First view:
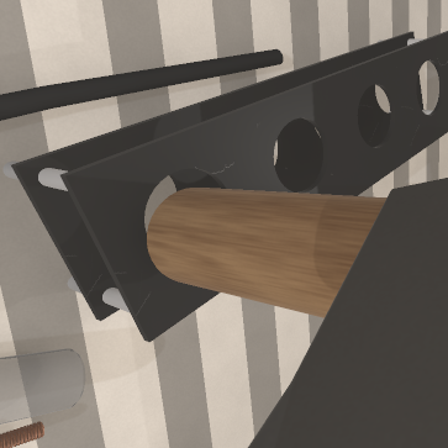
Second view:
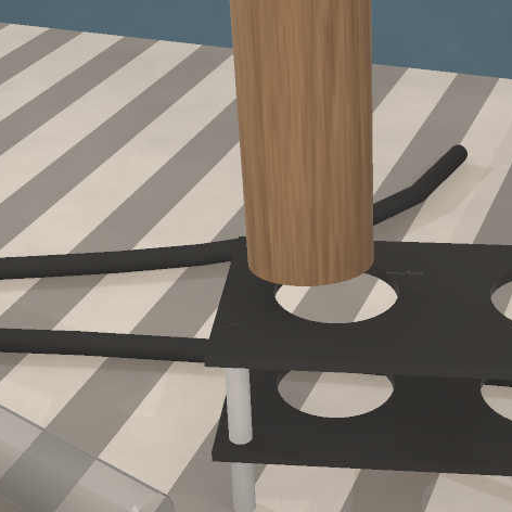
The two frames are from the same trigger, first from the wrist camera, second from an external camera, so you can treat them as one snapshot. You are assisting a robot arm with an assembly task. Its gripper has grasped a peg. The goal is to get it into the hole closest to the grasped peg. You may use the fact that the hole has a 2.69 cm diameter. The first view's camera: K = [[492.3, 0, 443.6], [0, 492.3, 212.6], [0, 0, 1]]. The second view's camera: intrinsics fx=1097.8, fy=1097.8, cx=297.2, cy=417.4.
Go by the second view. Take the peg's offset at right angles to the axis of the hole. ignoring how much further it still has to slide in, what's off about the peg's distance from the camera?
it's too close

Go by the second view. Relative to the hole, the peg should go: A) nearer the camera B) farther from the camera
B

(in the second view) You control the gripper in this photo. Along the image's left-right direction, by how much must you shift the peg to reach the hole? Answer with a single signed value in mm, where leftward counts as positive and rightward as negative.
-5.4 mm

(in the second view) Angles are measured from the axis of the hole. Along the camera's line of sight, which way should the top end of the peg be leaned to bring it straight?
Toward the camera

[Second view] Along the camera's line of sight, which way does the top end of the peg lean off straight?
Away from the camera

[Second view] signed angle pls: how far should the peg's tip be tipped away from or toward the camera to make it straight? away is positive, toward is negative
+6°

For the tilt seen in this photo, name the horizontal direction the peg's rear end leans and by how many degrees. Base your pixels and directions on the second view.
Left, 2°

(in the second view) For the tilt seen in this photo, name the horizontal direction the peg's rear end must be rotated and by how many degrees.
Right, 2°

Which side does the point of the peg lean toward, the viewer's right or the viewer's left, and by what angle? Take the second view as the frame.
The viewer's right, 2°
